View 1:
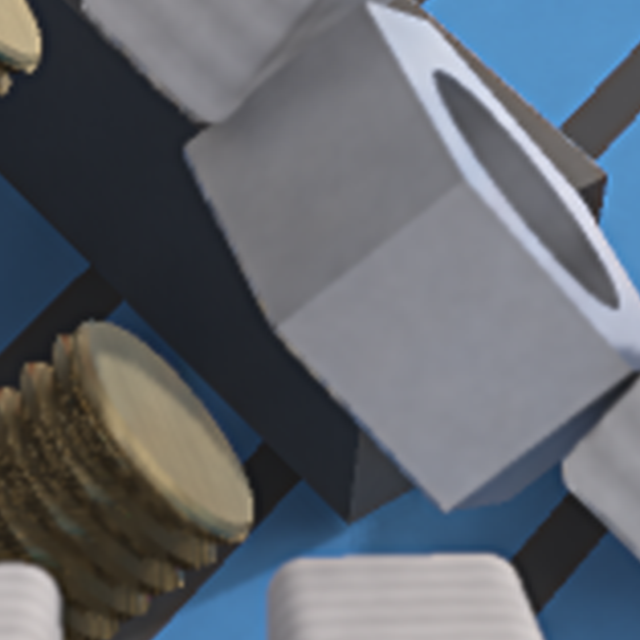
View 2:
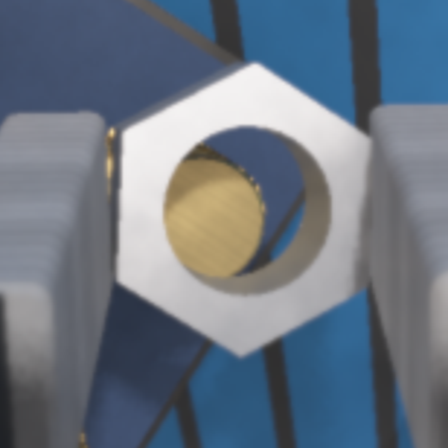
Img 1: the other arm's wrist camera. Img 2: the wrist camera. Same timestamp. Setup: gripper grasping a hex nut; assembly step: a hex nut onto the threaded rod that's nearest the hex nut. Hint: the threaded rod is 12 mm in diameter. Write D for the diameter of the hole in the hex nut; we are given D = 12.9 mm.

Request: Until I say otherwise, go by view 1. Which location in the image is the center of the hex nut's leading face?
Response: (343, 332)
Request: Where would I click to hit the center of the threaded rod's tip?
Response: (171, 422)
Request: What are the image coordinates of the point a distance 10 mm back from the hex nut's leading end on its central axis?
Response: (523, 192)
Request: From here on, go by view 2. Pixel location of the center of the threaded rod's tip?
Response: (199, 221)
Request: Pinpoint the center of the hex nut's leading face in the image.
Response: (227, 198)
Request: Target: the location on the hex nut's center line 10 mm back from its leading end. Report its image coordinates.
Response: (248, 210)
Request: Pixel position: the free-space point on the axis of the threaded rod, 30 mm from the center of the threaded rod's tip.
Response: (260, 281)
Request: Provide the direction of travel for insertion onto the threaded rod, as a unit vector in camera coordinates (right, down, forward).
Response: [-0.19, -0.10, 0.98]
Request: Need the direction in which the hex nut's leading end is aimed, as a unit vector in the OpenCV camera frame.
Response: [-0.18, -0.07, 0.98]
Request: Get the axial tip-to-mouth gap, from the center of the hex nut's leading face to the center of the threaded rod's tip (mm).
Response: 8 mm
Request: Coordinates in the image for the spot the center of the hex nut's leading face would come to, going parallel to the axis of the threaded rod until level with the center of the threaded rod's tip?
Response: (213, 187)
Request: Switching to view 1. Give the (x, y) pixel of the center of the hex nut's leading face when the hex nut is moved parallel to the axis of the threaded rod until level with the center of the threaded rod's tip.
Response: (207, 439)
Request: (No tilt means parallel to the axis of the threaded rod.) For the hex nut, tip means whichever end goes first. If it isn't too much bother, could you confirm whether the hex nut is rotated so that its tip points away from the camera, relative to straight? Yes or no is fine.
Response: No
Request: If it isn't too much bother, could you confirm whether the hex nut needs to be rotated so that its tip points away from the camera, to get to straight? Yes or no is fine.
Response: Yes
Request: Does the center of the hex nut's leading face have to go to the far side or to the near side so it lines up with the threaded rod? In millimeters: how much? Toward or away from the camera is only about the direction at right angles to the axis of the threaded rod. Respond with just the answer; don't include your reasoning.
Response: near side, 3 mm
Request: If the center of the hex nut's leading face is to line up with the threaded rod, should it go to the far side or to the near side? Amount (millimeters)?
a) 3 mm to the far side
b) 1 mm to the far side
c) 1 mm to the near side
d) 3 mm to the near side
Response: d
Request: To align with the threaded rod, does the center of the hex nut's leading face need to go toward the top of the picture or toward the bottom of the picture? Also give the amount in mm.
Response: up, 2 mm
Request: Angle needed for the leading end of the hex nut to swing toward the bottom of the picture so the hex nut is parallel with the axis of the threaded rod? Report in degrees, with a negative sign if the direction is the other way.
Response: 0
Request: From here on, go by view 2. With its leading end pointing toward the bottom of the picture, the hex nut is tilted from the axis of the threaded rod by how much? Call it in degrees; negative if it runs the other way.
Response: 2
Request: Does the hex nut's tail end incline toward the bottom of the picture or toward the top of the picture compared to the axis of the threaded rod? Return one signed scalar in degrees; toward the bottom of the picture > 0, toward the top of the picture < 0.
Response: -2
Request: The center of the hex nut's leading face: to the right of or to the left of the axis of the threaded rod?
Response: right
